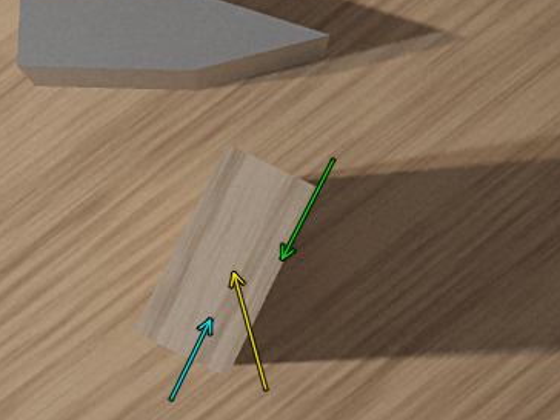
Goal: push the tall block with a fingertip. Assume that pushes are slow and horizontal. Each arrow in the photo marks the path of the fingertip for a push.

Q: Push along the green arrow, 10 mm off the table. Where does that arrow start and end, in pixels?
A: From (333, 159) to (282, 258)

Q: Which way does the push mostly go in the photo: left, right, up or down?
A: down

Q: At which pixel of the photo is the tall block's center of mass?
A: (230, 268)

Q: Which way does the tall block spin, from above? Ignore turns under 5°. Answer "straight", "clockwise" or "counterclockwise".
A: clockwise
